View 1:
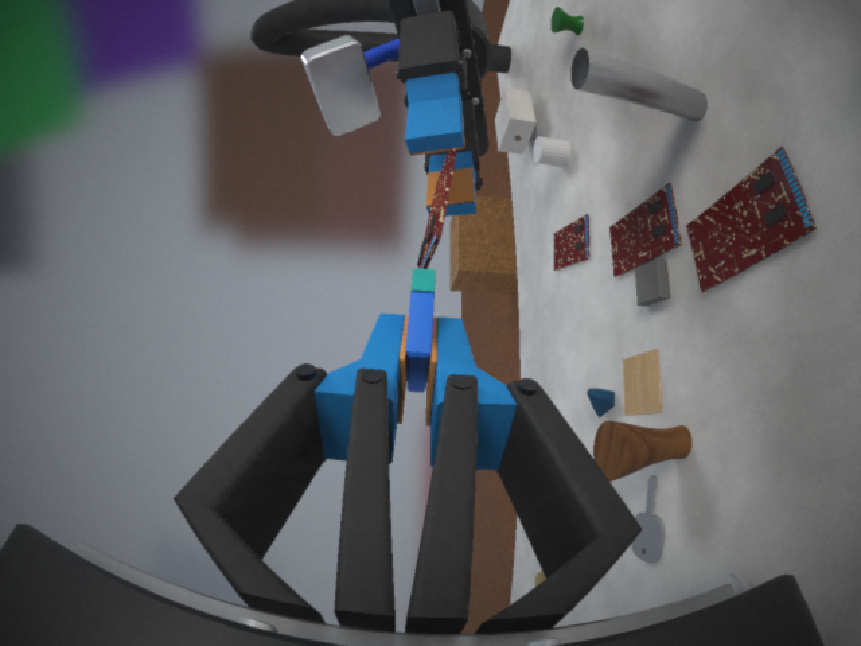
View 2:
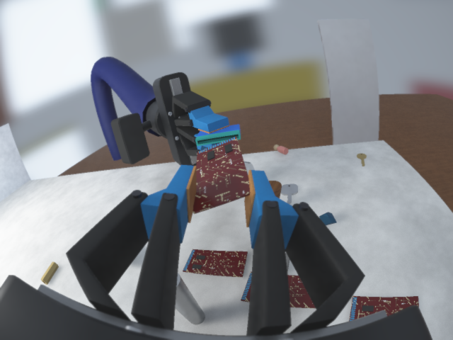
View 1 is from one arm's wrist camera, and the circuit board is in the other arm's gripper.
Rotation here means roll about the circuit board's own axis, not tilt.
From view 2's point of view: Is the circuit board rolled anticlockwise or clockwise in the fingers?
Anticlockwise

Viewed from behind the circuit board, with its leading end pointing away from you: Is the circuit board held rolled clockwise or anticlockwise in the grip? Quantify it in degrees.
26° anticlockwise

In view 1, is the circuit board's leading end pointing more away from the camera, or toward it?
Toward

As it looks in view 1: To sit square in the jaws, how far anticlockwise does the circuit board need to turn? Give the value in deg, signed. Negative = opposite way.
26
